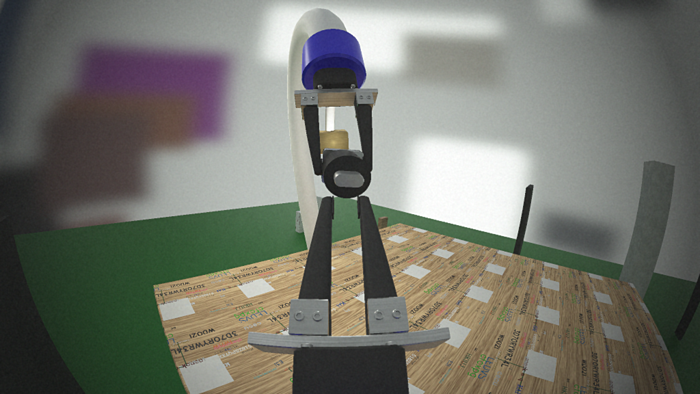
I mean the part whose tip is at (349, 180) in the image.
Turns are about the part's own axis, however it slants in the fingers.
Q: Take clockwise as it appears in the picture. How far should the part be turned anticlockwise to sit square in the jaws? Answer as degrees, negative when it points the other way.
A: 6

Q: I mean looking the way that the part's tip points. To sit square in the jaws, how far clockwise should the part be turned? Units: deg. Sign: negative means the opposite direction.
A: 6

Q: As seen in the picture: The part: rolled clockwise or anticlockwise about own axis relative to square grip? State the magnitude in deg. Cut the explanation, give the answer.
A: clockwise, 6°
